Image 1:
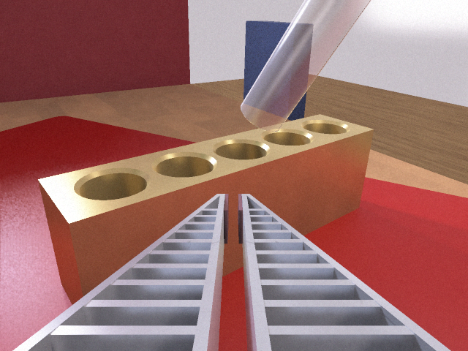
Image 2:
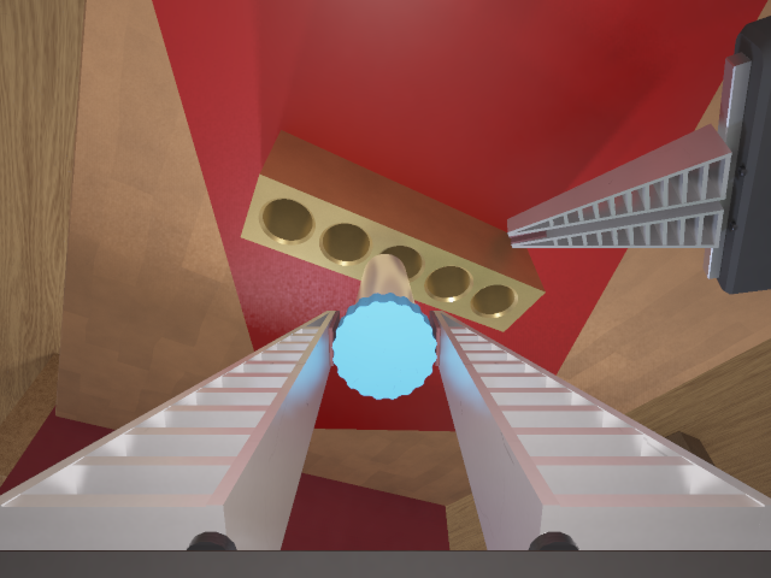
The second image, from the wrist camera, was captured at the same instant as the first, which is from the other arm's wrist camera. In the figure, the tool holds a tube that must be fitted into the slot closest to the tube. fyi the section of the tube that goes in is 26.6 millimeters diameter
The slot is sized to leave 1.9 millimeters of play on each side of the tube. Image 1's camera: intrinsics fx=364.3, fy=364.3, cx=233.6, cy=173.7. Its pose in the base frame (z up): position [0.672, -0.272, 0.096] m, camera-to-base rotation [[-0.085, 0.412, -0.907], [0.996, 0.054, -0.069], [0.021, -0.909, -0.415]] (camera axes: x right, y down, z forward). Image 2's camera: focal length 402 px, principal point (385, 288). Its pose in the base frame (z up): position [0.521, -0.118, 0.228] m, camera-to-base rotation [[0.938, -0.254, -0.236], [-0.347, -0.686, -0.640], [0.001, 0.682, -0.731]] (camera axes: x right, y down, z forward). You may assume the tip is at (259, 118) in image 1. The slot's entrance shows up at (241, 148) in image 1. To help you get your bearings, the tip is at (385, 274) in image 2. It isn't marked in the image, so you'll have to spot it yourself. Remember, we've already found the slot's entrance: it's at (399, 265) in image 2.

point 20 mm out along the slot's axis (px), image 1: (242, 115)
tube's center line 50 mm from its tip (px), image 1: (309, 42)
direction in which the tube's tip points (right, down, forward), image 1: [-0.47, 0.69, 0.55]
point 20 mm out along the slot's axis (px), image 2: (400, 285)
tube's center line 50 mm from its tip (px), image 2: (384, 293)
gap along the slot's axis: 16.9 mm
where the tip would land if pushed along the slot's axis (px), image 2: (385, 257)
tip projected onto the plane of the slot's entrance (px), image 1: (258, 145)
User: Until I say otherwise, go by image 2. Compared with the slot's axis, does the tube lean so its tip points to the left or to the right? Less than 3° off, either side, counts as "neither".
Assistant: neither
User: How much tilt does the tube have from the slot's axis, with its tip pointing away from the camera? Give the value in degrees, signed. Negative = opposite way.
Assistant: 30
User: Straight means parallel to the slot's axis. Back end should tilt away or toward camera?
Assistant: away
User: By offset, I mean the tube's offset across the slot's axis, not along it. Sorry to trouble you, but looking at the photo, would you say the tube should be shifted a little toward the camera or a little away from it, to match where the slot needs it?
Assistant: away
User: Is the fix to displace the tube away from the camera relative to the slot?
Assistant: Yes
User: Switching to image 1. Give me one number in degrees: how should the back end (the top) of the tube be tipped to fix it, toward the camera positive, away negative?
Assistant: -12°
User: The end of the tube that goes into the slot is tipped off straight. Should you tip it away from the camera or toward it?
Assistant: toward
